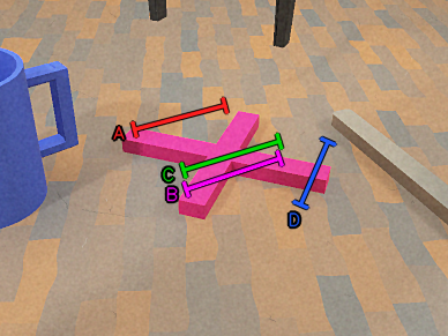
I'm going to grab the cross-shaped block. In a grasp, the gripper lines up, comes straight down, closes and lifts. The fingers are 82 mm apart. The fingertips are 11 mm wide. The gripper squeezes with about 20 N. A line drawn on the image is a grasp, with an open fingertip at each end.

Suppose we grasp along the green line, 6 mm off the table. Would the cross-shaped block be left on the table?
No.
